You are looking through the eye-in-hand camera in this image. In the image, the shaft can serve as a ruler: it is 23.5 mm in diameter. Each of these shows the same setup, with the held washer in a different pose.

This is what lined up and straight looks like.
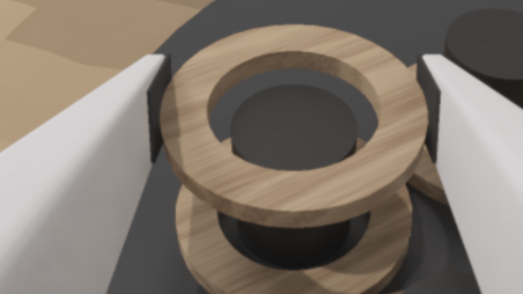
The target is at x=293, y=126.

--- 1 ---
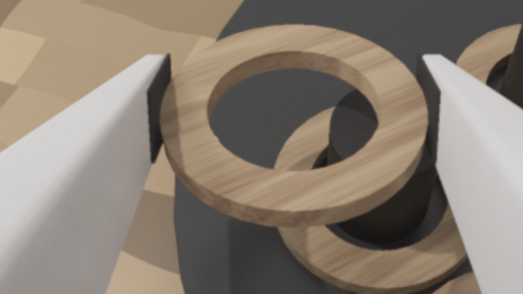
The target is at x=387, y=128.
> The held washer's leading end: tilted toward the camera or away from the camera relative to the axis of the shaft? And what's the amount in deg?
10 deg toward

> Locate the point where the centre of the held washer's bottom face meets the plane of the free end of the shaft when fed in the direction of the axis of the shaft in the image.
x=294, y=159

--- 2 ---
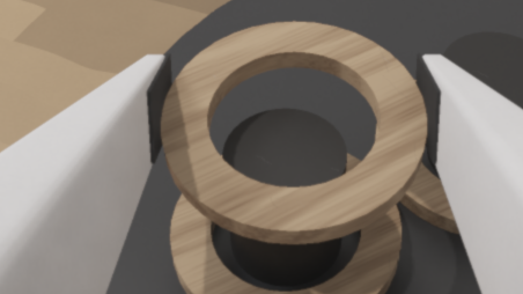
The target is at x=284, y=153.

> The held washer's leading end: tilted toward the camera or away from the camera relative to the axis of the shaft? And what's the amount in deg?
5 deg away

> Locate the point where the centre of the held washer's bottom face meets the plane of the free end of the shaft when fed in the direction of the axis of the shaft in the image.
x=294, y=147

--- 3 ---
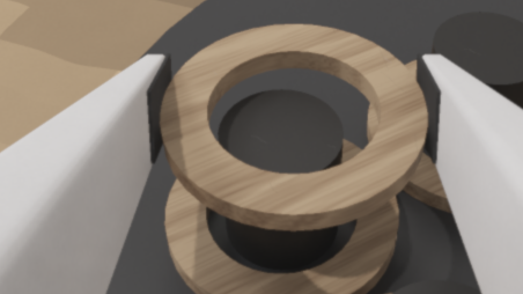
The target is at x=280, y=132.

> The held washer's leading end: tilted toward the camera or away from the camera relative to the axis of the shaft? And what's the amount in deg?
0 deg

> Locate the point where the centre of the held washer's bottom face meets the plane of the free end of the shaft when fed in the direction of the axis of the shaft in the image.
x=293, y=134

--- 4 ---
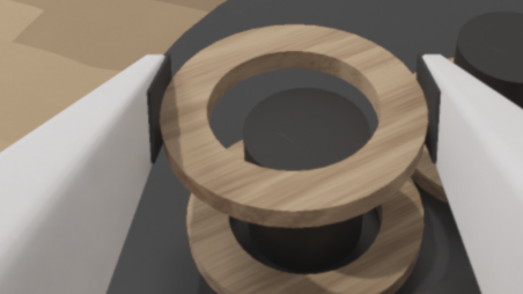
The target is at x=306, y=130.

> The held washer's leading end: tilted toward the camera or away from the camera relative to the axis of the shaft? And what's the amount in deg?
0 deg

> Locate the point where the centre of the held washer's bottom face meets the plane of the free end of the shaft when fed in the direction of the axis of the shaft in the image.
x=293, y=128

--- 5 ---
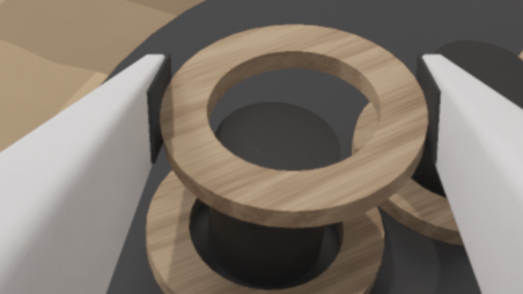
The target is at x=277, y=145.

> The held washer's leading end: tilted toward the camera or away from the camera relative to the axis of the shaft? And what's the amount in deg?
1 deg away

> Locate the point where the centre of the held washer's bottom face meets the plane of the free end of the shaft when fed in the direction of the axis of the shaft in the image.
x=292, y=134

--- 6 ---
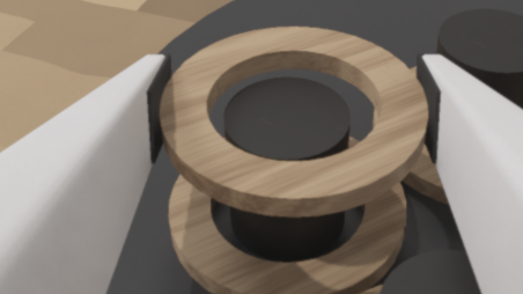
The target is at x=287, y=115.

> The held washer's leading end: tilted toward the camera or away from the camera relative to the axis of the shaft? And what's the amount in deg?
0 deg

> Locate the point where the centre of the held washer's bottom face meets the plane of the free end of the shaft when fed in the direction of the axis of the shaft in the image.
x=293, y=121

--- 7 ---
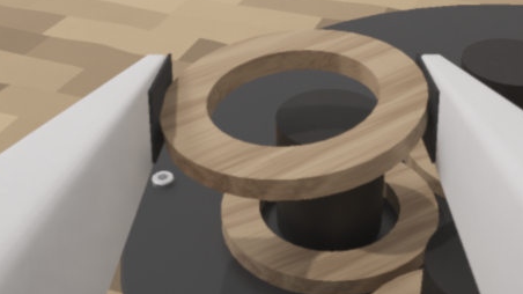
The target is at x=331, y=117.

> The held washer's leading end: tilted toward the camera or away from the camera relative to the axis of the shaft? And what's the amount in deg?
3 deg away

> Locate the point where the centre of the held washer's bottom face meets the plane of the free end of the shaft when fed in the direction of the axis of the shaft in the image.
x=295, y=164
